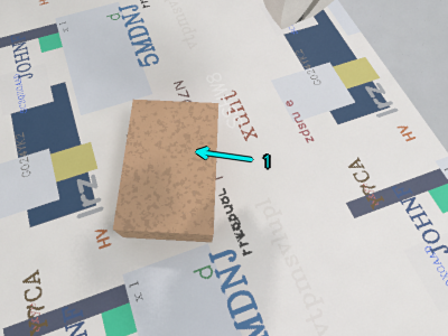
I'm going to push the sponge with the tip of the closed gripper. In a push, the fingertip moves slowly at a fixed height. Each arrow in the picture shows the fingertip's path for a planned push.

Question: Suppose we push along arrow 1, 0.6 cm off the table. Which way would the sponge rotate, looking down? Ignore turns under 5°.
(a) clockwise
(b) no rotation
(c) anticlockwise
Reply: c

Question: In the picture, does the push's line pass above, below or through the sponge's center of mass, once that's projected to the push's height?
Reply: Above it

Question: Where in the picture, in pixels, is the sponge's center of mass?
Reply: (171, 169)

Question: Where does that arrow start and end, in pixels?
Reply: From (251, 159) to (197, 151)
